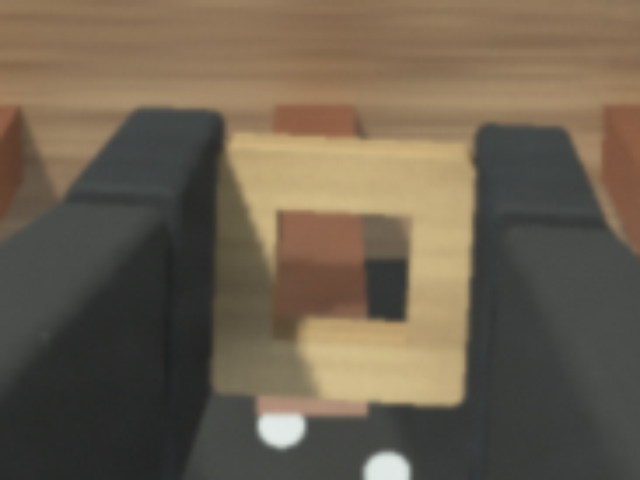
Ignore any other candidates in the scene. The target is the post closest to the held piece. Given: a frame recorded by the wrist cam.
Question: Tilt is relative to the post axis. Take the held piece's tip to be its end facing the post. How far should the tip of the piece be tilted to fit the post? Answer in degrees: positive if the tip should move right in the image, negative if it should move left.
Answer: -4°
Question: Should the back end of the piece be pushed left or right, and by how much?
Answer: Right, 4°
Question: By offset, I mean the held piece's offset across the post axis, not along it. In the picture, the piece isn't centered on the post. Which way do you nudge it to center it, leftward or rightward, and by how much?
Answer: Leftward, 3 mm
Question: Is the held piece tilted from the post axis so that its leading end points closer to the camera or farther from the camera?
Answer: farther
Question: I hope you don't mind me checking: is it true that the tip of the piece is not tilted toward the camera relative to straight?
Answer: Yes
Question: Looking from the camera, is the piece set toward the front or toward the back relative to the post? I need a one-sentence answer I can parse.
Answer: It is set toward the front.
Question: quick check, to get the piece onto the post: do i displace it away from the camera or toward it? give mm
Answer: away from the camera, 12 mm
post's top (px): (311, 364)
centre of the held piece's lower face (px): (344, 256)
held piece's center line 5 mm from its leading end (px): (342, 275)
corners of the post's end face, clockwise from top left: (255, 313), (367, 313), (366, 414), (256, 415)
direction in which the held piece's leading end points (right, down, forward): [0.02, -0.13, 0.99]
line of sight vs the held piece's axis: 18°
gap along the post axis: 3 mm
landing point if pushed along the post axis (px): (344, 244)
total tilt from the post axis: 7°
